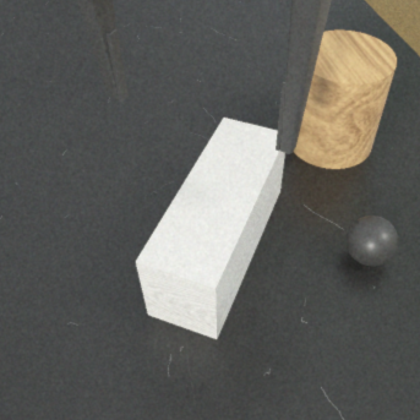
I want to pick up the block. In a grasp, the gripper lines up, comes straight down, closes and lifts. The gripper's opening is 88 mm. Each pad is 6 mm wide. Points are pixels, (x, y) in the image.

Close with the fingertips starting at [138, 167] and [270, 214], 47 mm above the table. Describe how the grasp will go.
It's held firmly, and lifts cleanly.
